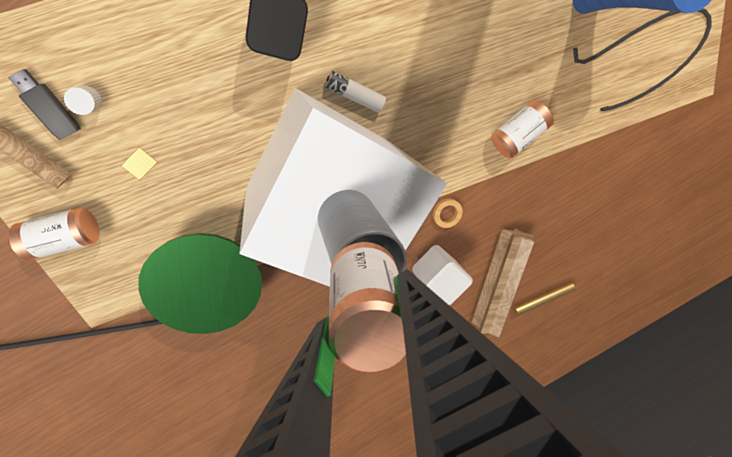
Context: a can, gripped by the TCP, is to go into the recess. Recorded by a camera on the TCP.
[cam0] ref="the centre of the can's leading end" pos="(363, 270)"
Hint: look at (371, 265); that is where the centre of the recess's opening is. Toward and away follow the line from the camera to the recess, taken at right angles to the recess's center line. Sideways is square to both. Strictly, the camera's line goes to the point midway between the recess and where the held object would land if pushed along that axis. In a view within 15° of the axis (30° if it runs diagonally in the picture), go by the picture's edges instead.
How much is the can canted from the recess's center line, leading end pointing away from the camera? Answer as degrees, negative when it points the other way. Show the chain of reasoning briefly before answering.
Leading end at (363, 270)
50 mm back along its center line: (372, 340)
If it were straight, that would be at (396, 341)
The difference has a component of 10.3 px towards the camera
At about 2.19 px/mm, that's 10.3 / 2.19 = 4.7 mm
Its rear end leans asin(4.7 / 50) = 5° that way, so its leading end points away from the camera
Final answer: 5
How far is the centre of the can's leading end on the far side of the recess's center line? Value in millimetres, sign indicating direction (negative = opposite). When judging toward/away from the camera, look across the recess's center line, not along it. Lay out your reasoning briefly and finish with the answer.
Leading end at (363, 270), recess at (371, 265)
Gap along the axis ≈ 5.8 mm
Pushed straight in, it lands at (360, 264)
Its miss has a component of 6.2 px towards the camera
Scale that way ≈ 1.78 px/mm
Offset = 6.2 / 1.78 = 3.5 mm
Final answer: -3.5
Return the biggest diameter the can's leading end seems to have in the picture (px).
57
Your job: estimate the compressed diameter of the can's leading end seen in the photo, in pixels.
49
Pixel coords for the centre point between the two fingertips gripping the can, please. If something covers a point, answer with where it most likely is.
(365, 303)
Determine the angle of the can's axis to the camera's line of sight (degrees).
29
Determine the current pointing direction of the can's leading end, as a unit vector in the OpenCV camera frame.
[-0.07, -0.38, 0.92]
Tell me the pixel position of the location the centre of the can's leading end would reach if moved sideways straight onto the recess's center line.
(374, 271)
